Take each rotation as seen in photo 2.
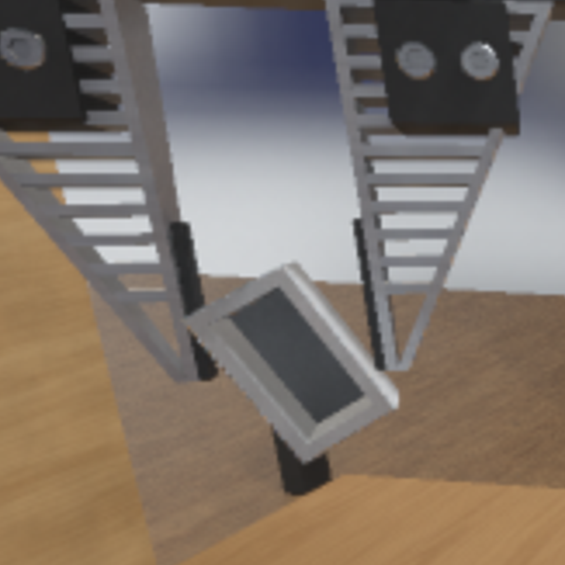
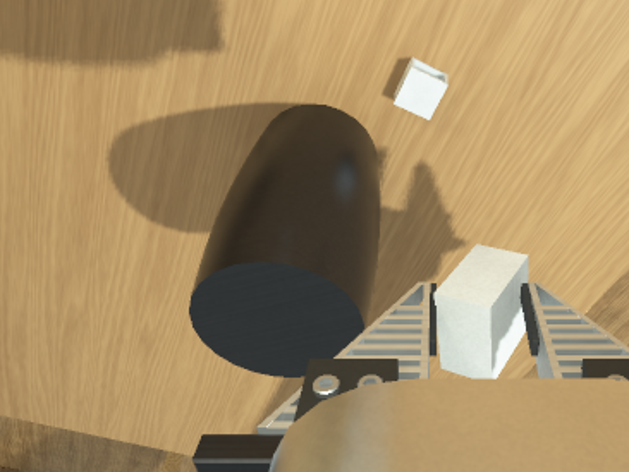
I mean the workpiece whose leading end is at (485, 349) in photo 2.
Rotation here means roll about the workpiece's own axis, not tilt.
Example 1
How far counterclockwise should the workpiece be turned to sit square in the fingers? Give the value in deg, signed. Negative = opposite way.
28.3
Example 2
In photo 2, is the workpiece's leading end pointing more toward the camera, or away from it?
Away
